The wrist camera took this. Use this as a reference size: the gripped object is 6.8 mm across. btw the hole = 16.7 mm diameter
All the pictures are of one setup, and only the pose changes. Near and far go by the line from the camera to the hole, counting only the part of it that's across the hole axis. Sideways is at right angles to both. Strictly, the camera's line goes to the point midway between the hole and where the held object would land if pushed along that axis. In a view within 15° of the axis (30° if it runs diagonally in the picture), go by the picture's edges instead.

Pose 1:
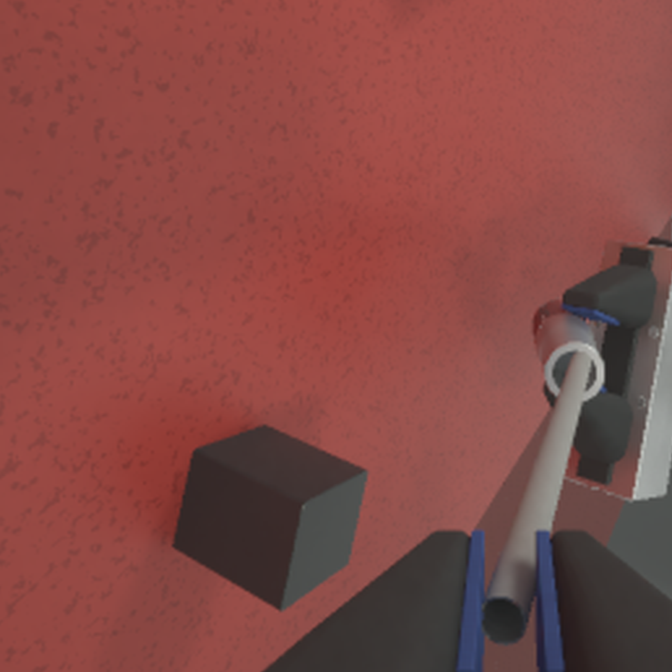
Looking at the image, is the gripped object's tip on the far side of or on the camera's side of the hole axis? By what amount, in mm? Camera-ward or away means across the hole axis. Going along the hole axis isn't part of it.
11.3 mm to the camera's side

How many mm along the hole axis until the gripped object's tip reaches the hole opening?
Hard to tell from this far: probably 21 to 48 mm. A closer look would help.

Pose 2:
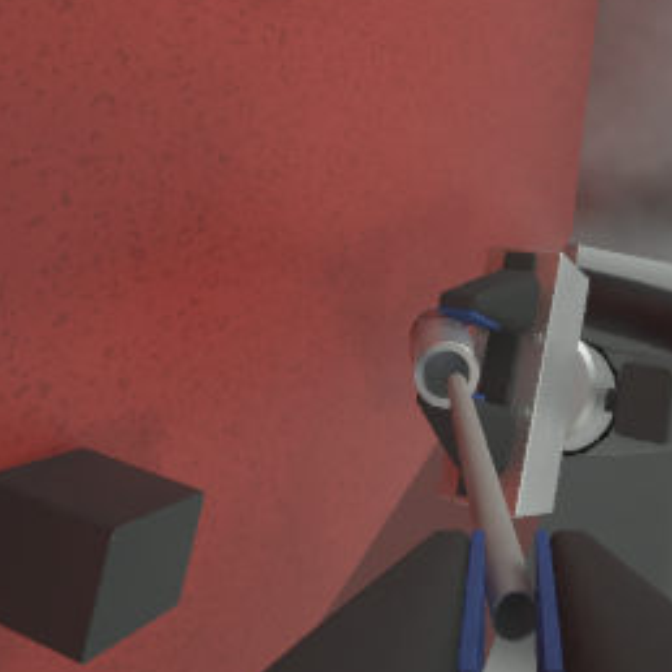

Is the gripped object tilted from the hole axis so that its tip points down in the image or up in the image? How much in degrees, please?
0°

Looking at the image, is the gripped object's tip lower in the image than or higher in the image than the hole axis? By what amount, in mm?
0.8 mm lower

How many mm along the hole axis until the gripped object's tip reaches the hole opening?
Hard to tell when looking along the axis: probably 4 to 29 mm. A side view would help.

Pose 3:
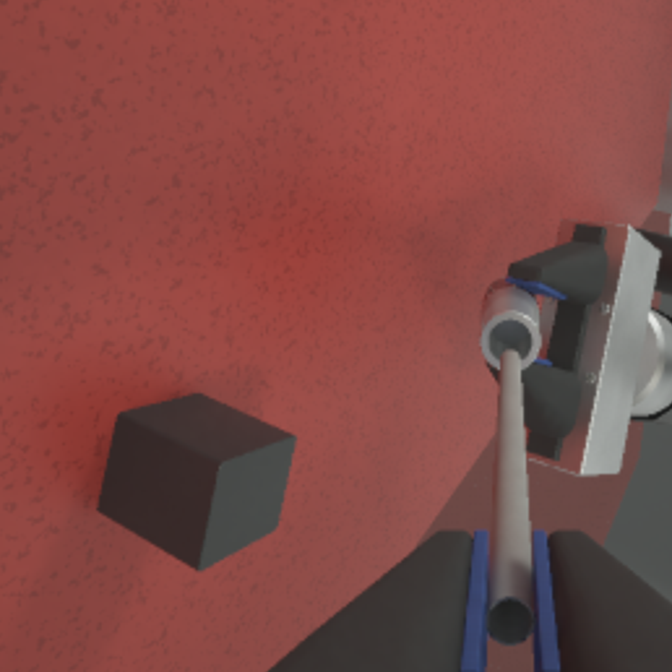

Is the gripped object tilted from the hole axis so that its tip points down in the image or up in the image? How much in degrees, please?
0°

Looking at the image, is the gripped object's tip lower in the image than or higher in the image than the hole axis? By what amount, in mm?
0.0 mm

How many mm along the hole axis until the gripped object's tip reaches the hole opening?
Hard to tell when looking along the axis: probably 19 to 45 mm. A side view would help.

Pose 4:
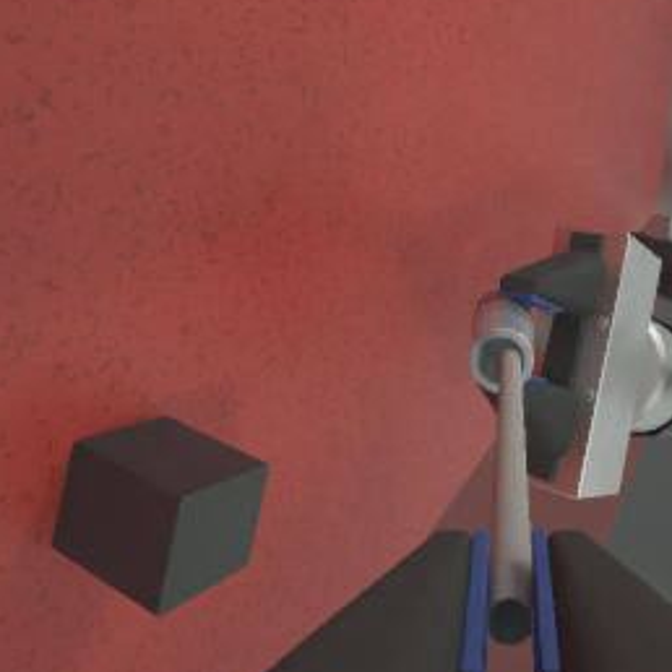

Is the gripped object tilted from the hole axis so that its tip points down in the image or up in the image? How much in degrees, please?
0°

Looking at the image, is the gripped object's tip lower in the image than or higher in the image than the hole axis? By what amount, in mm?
2.6 mm higher

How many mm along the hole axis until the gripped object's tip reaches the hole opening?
Hard to tell when looking along the axis: probably 3 to 28 mm. A side view would help.

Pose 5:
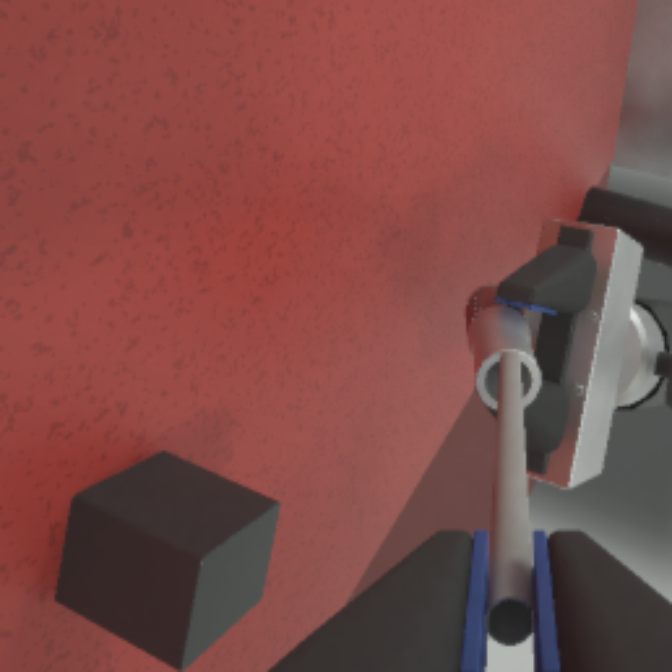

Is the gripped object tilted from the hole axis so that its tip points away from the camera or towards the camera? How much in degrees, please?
7° away

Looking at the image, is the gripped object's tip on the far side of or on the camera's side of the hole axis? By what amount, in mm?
10.2 mm to the camera's side
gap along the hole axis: 7.3 mm

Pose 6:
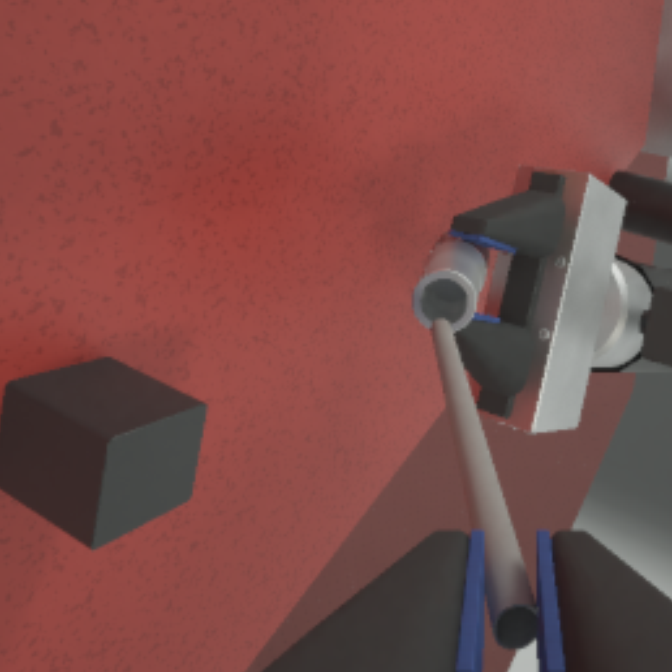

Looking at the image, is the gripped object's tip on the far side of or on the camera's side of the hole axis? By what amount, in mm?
5.7 mm to the far side

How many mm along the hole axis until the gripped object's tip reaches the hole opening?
Hard to tell from this far: probably 5 to 29 mm. A closer look would help.

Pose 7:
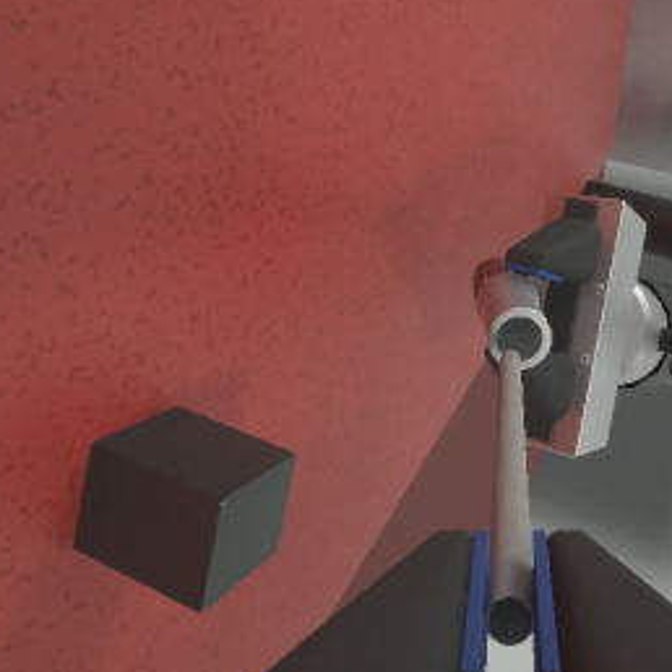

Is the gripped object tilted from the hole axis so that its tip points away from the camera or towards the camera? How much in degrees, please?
7° away

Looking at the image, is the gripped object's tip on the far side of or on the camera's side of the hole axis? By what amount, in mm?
1.9 mm to the far side

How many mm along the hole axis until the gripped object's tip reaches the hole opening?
Hard to tell from this far: probably 5 to 30 mm. A closer look would help.

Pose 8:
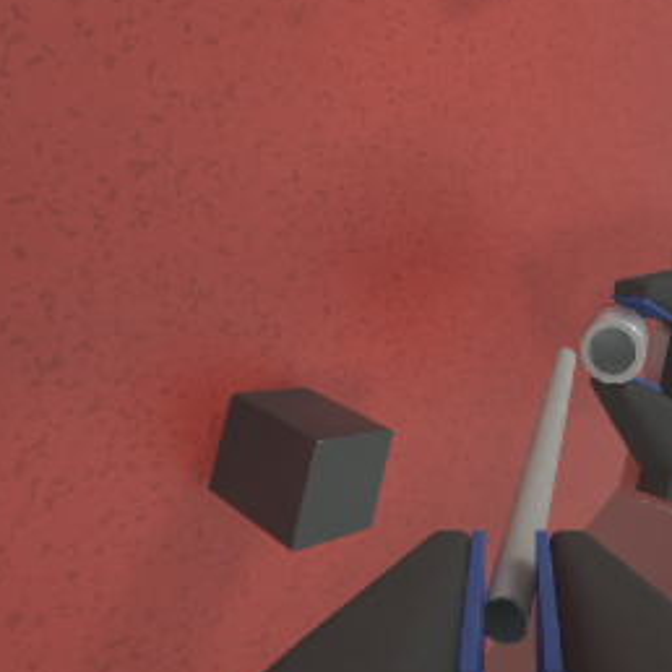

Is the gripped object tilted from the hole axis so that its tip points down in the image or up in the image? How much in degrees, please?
7° up

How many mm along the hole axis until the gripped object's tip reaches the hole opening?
Hard to tell when looking along the axis: probably 12 to 38 mm. A side view would help.
